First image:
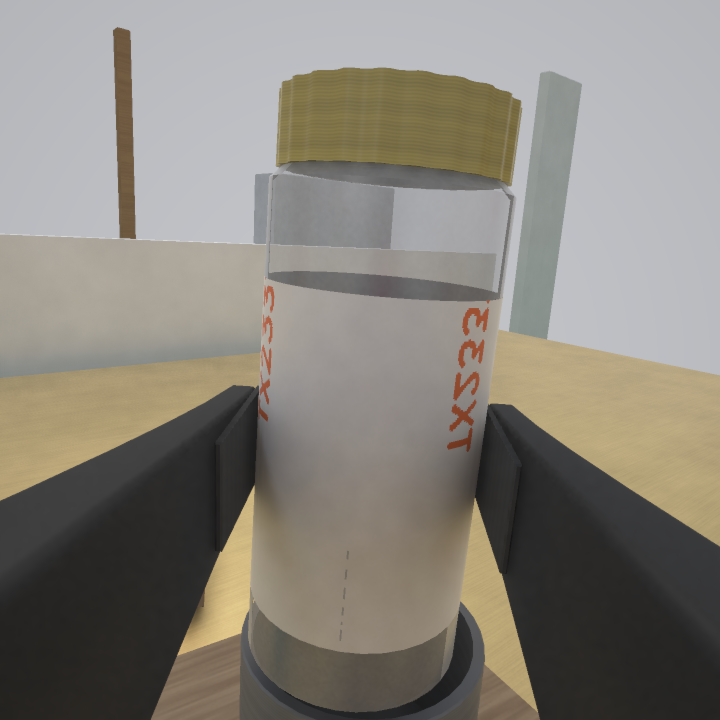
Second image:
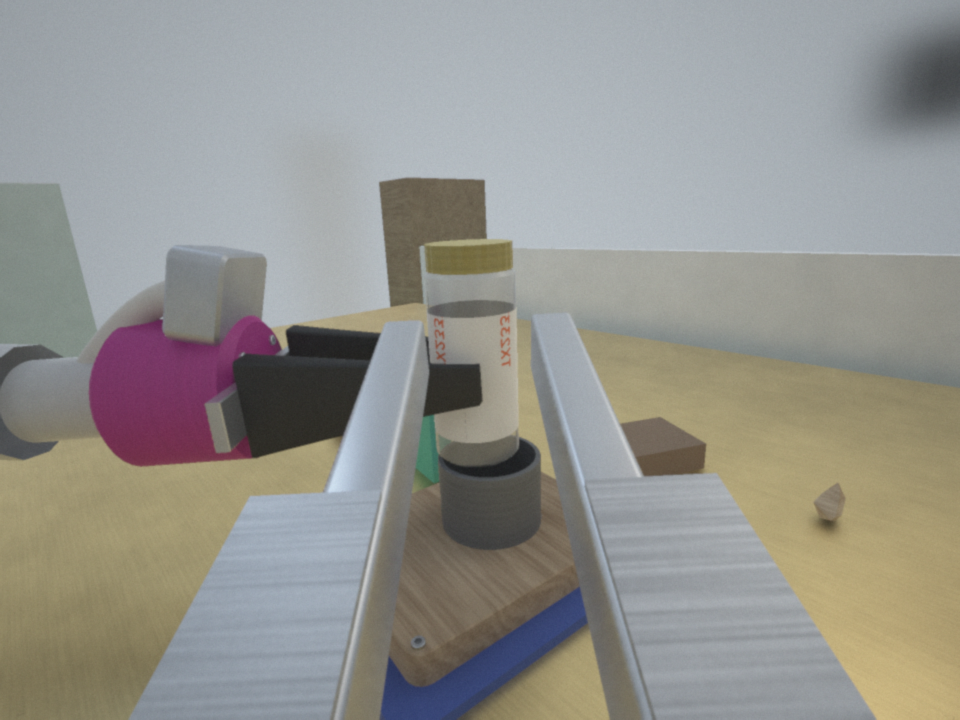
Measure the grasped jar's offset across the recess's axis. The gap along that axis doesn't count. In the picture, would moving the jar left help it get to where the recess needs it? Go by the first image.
No
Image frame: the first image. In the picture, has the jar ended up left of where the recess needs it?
Yes
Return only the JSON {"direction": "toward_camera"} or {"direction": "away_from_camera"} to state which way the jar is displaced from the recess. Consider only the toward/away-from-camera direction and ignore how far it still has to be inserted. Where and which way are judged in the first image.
{"direction": "toward_camera"}
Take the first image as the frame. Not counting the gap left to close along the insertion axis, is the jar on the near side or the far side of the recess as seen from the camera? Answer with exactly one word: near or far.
near
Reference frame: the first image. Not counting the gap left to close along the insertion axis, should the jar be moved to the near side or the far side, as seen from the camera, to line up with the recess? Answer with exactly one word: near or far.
far
